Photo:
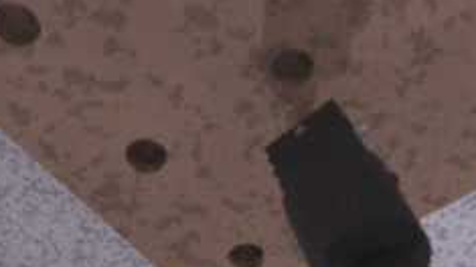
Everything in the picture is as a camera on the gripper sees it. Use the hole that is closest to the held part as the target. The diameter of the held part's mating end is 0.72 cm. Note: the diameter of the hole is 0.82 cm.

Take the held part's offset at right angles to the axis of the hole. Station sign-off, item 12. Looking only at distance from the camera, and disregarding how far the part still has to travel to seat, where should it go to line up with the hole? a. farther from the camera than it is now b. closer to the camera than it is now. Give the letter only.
b
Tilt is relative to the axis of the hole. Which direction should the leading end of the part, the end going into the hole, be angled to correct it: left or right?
right
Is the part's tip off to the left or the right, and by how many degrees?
The left, 13°
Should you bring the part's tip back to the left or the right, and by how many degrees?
The right, 13°
